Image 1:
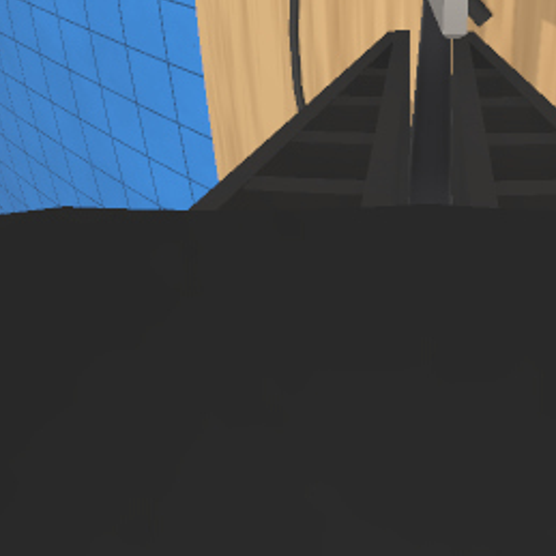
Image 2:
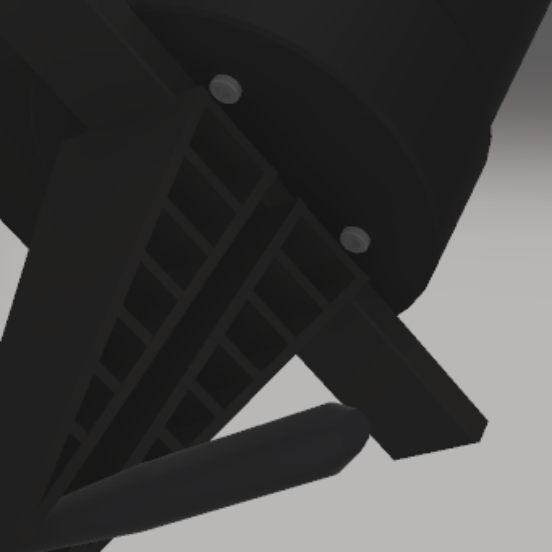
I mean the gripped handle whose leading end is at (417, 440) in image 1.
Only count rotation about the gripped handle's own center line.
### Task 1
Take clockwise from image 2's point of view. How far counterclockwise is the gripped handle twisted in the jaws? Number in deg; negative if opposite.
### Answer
-7

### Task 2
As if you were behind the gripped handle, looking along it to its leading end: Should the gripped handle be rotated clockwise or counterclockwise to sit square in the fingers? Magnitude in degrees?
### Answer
Clockwise, 7 degrees

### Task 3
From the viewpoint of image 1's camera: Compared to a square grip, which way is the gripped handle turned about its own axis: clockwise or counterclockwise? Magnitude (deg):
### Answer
Counterclockwise, 7 degrees

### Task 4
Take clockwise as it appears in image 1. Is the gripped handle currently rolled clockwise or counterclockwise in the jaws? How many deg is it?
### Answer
Counterclockwise, 7 degrees
